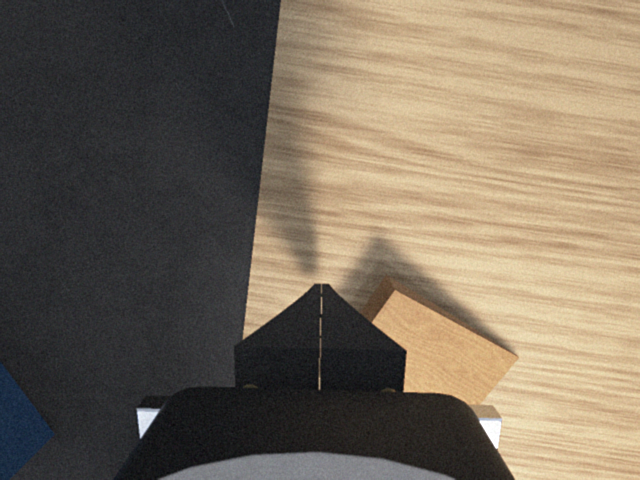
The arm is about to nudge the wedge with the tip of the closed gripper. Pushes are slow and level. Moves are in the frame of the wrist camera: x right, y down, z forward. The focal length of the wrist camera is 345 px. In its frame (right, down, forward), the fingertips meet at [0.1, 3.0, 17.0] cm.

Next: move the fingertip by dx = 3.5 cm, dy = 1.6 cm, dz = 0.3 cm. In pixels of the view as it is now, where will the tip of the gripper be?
[390, 331]

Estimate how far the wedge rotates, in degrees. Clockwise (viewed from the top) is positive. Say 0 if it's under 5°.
0
